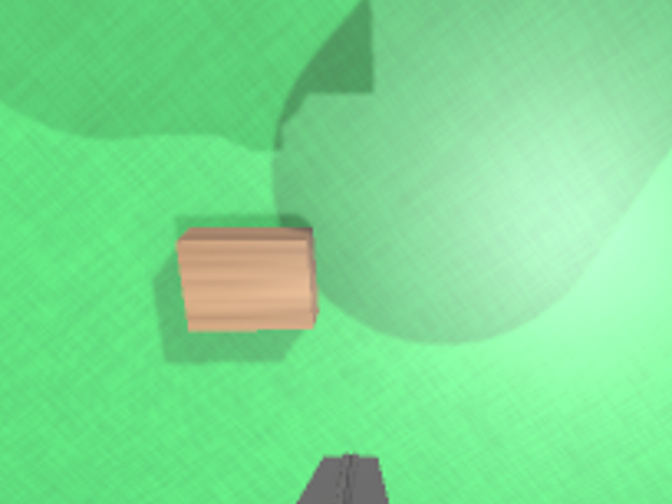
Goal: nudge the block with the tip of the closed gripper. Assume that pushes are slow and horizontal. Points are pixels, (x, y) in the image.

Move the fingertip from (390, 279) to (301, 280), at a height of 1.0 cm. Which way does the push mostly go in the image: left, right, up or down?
left

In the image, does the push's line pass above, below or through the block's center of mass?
Through it

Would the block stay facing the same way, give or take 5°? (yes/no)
yes
